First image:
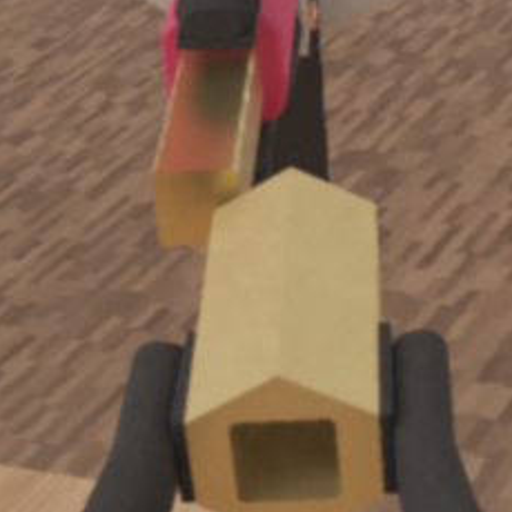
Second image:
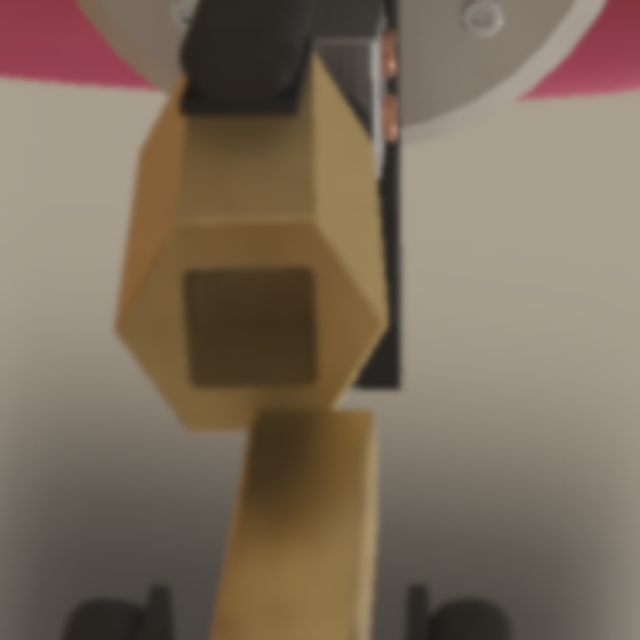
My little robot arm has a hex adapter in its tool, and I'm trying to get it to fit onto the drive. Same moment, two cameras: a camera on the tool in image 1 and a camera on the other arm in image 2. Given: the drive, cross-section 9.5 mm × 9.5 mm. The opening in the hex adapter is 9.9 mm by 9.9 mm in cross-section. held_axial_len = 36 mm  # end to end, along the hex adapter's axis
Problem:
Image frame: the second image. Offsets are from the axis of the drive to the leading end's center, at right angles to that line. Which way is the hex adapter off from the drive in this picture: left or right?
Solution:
left
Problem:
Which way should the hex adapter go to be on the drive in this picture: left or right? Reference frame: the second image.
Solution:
right
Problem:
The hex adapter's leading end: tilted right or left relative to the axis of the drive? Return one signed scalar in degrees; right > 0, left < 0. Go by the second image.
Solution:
4
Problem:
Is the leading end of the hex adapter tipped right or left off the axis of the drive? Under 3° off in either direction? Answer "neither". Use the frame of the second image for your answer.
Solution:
Right
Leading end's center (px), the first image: (298, 244)
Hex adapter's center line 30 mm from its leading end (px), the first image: (288, 417)
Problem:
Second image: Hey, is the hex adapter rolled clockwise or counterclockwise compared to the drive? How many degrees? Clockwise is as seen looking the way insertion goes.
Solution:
0°
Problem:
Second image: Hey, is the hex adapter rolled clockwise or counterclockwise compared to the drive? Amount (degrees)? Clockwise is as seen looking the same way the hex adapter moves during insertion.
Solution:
0°
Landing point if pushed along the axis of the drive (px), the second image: (249, 335)
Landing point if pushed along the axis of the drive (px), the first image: (298, 239)
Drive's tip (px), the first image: (198, 208)
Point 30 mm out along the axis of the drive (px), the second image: (334, 297)
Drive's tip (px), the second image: (314, 463)
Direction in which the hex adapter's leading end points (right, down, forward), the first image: [-0.02, -0.57, 0.82]
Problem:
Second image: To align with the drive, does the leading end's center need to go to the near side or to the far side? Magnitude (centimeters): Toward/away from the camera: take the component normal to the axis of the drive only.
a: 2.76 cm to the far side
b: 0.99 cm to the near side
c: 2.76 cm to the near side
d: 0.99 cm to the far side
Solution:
d
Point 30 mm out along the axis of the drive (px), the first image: (170, 360)
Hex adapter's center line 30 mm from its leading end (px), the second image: (256, 175)
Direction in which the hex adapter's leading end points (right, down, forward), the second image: [0.07, 0.49, -0.87]
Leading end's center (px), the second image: (251, 328)
